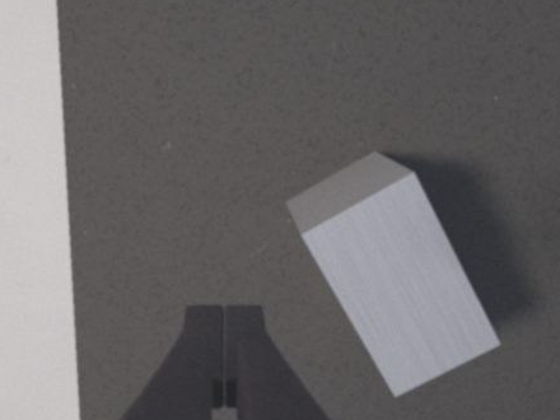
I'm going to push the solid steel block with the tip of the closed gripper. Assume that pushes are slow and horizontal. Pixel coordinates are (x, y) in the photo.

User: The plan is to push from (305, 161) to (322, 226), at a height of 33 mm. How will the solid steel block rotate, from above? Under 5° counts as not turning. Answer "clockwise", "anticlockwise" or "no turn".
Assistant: anticlockwise
